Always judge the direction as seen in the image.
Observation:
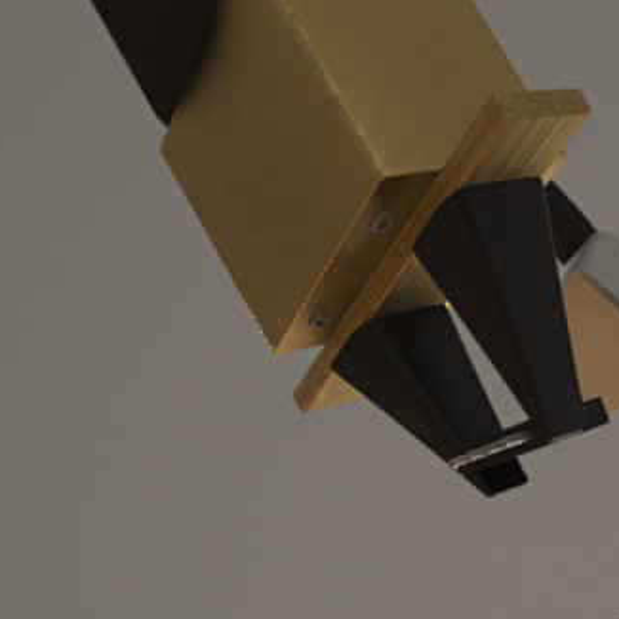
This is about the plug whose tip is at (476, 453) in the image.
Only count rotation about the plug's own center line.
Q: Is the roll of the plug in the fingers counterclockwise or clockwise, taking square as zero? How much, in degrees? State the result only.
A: clockwise, 17 degrees
